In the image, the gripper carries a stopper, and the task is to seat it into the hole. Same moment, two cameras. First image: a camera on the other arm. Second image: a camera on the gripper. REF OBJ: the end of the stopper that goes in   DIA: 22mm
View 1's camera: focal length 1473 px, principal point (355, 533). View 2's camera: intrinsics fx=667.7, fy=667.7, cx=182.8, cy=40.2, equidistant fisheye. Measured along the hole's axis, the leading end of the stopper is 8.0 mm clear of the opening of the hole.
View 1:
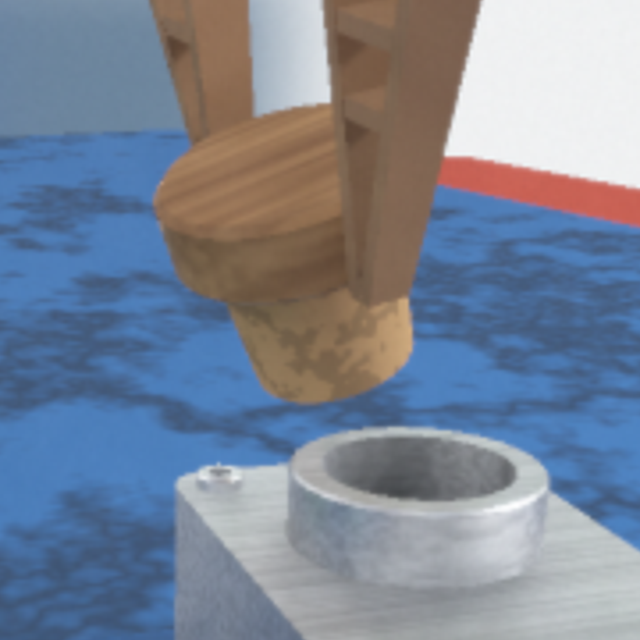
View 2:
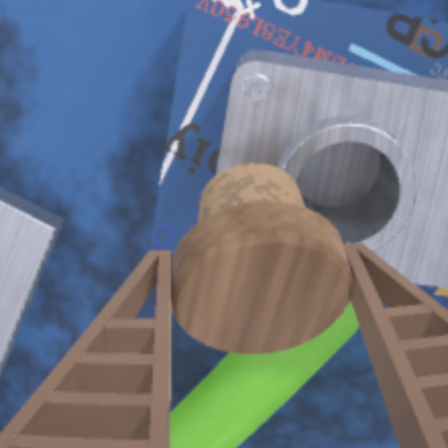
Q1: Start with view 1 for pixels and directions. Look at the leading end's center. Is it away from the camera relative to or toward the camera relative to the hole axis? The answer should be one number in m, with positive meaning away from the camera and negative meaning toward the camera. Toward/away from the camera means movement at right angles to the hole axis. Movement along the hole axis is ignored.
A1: 0.0172

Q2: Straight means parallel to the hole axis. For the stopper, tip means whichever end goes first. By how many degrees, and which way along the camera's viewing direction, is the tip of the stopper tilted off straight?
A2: 18° away from the camera

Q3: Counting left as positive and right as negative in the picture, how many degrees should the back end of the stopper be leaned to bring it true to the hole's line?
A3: -15°

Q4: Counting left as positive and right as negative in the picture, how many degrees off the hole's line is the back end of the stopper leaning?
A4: 15°

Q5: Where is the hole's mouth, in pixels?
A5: (419, 466)

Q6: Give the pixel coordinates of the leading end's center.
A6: (334, 355)

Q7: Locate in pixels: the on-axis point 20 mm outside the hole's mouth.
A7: (430, 294)

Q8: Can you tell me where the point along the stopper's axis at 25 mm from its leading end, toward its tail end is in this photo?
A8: (284, 173)

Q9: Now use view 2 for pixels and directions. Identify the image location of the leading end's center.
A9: (250, 203)

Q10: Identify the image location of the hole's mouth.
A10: (347, 193)

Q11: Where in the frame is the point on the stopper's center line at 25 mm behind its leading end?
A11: (262, 297)

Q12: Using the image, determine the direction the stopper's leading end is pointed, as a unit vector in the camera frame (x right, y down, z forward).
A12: [-0.01, -0.45, 0.90]

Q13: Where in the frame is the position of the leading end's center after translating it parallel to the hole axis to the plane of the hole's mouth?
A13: (250, 191)

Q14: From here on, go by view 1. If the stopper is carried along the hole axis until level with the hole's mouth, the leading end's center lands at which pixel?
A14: (332, 417)

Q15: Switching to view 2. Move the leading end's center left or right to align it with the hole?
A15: Right

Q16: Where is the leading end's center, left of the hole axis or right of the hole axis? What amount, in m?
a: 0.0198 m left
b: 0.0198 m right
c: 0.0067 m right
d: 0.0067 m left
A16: a
